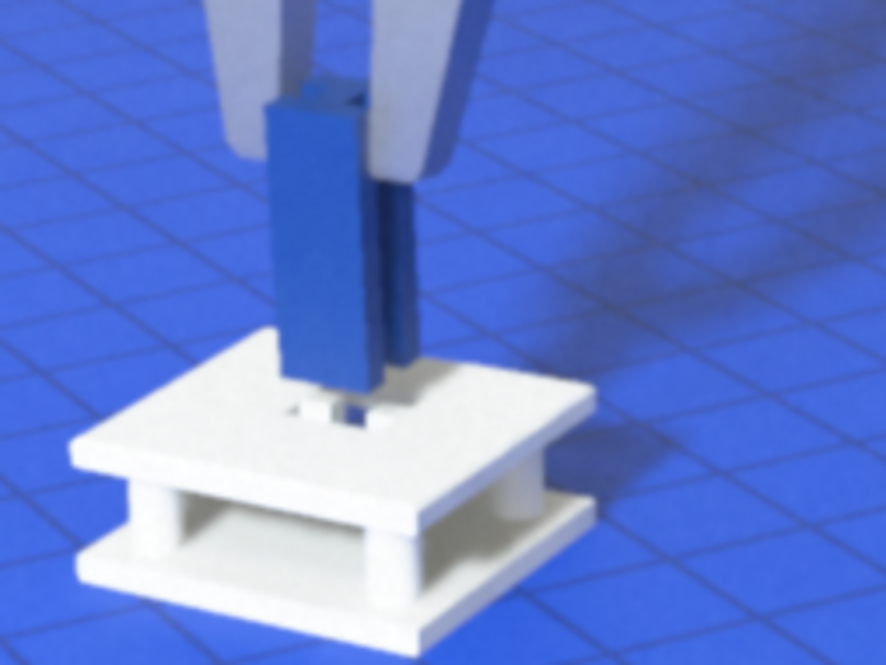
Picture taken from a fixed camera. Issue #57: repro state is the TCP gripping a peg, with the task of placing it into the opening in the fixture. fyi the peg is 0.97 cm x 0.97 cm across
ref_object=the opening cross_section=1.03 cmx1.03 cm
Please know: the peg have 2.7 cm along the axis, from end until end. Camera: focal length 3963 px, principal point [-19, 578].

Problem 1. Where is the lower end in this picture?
[350, 368]

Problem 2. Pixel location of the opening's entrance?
[356, 404]

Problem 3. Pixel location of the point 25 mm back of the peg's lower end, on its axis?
[337, 115]

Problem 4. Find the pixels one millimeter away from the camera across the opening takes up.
3.8

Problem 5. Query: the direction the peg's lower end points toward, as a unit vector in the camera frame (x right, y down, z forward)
[0.09, 0.90, 0.43]

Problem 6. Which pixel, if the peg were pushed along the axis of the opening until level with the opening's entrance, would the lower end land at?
[351, 407]

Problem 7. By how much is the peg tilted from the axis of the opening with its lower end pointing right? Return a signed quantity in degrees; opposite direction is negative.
1

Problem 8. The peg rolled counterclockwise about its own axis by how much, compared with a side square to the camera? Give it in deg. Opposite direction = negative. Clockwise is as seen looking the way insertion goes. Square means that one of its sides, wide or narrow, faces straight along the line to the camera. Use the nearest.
-32

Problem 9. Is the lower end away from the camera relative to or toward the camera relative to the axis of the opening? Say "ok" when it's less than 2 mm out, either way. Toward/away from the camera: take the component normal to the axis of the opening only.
ok

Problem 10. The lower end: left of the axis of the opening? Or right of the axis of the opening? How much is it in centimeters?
Left, 0.05 cm

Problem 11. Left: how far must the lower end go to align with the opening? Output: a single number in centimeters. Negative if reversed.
-0.05
